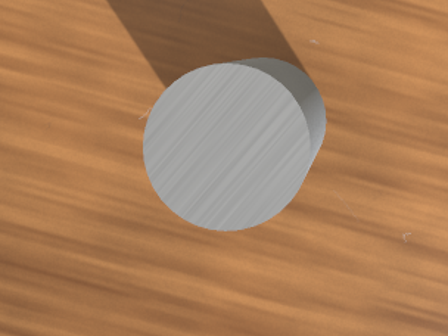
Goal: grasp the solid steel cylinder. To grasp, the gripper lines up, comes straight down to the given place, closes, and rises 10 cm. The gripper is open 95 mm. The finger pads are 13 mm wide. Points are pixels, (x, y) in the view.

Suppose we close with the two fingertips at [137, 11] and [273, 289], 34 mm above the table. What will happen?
It's held firmly, and lifts cleanly.
